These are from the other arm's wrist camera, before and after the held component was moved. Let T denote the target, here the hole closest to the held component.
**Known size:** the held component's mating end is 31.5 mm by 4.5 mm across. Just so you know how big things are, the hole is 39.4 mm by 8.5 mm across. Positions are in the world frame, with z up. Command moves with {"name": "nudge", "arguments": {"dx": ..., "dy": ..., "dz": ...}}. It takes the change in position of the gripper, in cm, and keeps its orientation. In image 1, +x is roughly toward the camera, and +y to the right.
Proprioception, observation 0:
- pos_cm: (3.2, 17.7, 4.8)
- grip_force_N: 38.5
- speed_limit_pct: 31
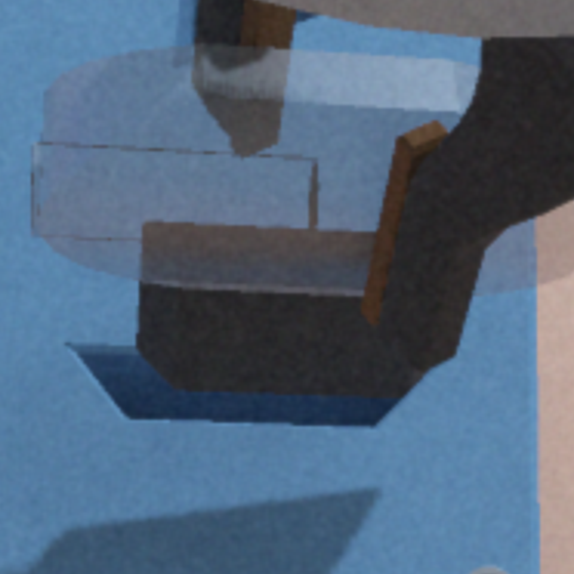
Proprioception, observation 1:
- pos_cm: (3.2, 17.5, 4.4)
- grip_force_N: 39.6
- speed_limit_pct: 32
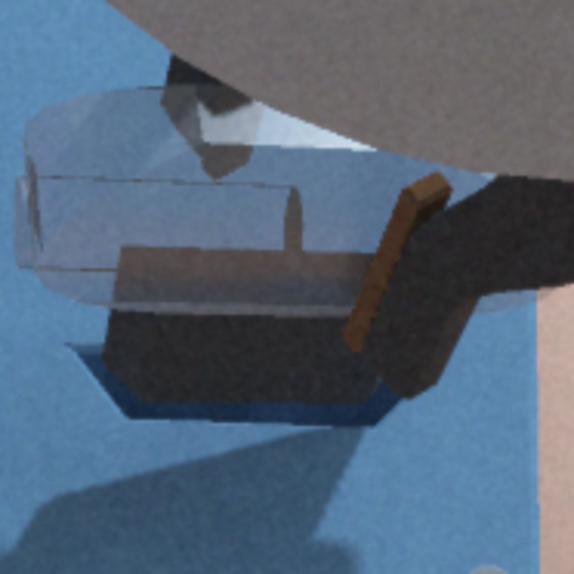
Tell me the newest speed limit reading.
32%
